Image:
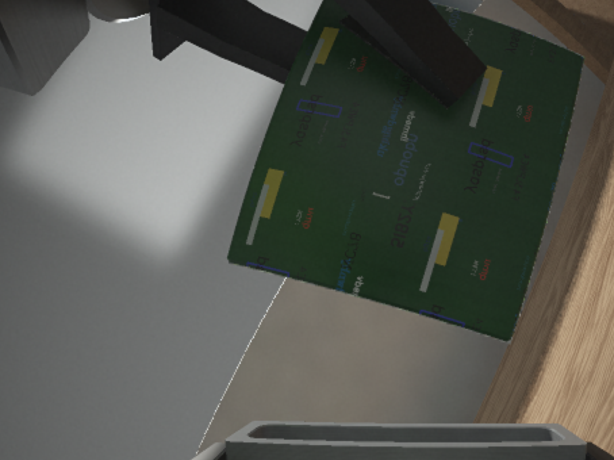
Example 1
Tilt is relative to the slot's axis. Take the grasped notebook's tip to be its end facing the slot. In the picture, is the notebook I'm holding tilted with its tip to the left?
Yes
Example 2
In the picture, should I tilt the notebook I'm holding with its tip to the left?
No
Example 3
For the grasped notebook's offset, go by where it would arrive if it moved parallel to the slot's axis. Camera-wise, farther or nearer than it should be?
Farther
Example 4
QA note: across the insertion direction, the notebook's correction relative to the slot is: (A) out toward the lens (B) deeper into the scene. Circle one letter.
A
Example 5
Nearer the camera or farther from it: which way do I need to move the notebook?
Nearer the camera.
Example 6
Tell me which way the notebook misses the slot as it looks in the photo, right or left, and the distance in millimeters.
Left, 11.0 millimeters
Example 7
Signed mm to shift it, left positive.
-11.0 mm
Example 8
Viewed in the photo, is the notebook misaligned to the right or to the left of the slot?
Left
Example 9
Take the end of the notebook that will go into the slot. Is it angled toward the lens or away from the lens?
Away from the lens
